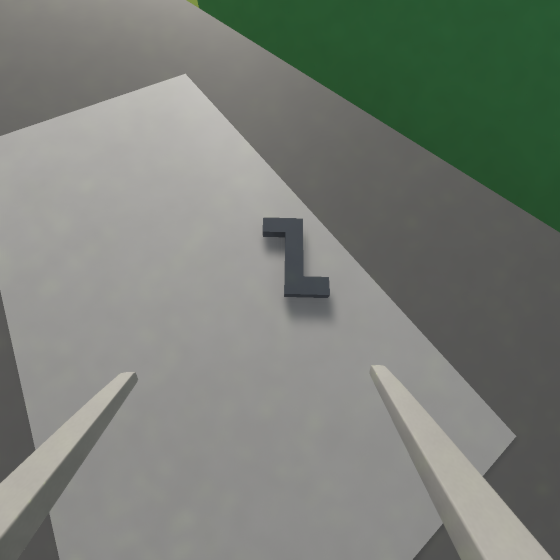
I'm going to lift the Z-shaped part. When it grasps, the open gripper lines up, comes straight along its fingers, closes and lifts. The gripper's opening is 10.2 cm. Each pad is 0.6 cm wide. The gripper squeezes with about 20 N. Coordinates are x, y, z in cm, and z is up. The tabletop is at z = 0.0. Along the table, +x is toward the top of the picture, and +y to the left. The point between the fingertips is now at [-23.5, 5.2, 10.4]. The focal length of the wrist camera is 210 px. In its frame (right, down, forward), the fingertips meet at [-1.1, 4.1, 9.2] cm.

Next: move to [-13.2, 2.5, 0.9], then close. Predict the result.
It's held firmly, and lifts cleanly.

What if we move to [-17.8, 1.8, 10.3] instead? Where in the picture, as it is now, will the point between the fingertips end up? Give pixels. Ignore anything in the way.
[321, 259]

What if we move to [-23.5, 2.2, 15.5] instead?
[370, 381]

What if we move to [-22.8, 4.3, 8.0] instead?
[275, 358]

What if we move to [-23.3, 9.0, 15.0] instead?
[78, 371]
